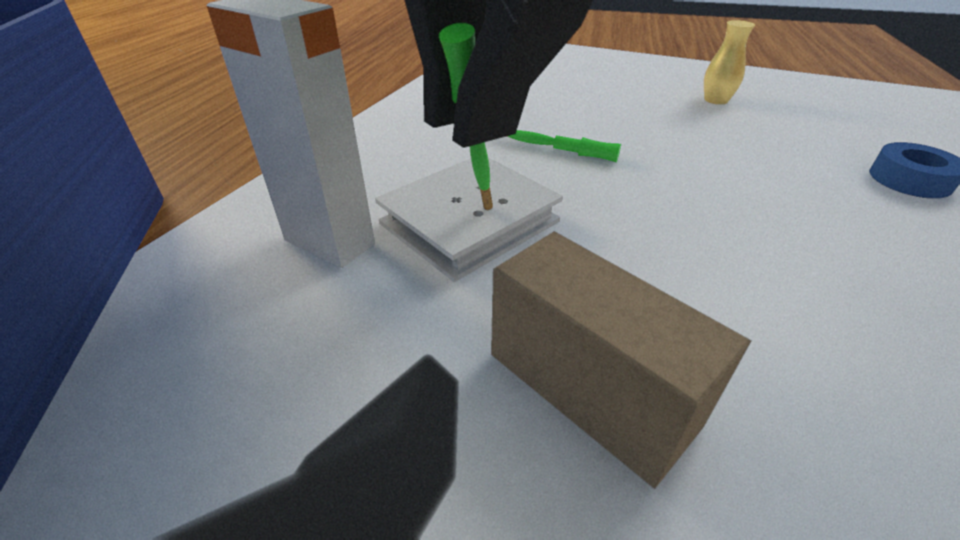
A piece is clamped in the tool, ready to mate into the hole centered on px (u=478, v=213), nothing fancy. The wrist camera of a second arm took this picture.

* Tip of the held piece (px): [488, 206]
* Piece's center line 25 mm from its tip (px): [479, 155]
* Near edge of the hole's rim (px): [478, 216]
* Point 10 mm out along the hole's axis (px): [478, 189]
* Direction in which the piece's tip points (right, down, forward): [0.14, 0.56, 0.81]
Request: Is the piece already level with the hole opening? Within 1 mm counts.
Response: Yes
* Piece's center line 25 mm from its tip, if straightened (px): [489, 144]
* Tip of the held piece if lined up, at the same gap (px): [478, 211]
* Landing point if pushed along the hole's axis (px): [488, 208]
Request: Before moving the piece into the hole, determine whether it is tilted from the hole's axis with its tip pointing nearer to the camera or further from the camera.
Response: Further
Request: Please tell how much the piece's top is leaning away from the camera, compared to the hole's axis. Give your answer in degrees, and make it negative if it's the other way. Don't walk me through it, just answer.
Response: -15
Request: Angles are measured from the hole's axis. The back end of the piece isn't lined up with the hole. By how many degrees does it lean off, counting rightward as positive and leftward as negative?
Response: -8°
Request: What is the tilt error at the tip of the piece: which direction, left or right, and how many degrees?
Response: Right, 8°
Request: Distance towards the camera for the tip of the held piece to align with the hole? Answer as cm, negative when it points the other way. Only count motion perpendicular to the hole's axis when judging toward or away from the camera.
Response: 0.3
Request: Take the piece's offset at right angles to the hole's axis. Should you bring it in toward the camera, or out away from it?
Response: In toward the camera
